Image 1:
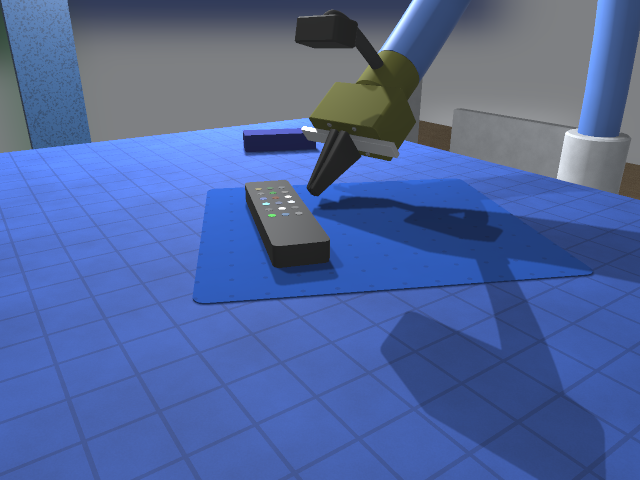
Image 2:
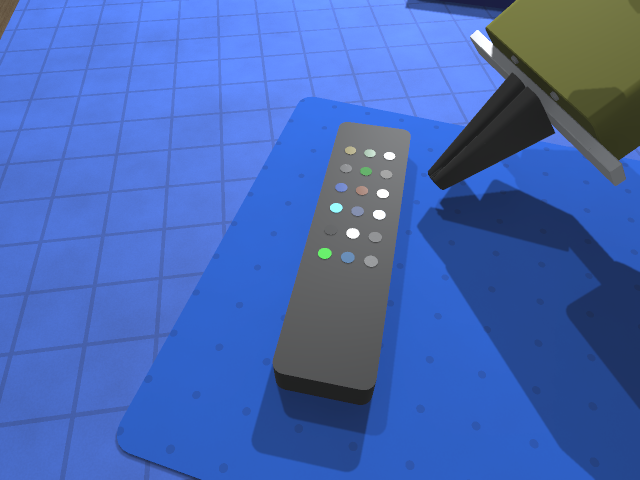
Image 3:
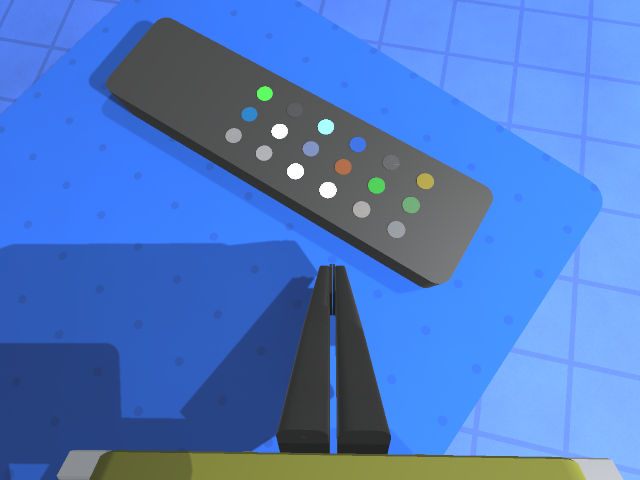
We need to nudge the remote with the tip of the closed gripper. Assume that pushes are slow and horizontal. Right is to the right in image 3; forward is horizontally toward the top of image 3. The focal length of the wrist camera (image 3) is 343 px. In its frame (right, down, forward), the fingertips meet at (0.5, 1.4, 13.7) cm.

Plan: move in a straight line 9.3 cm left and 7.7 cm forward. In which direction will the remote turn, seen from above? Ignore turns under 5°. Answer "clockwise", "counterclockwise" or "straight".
straight
